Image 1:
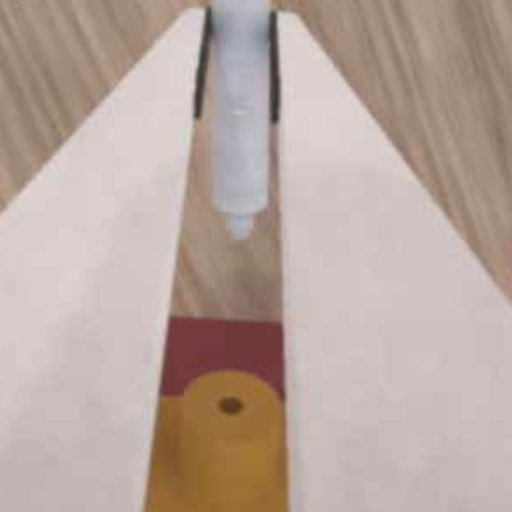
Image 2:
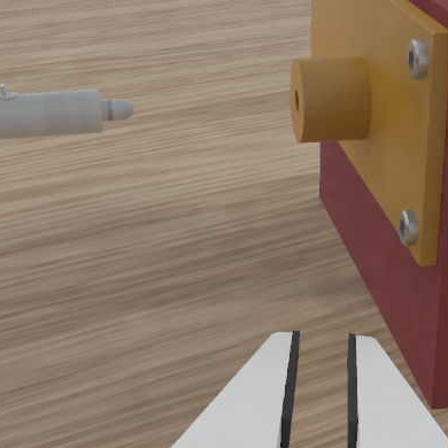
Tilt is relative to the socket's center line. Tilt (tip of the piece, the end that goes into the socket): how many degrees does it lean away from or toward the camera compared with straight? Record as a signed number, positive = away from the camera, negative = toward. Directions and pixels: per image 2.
2°
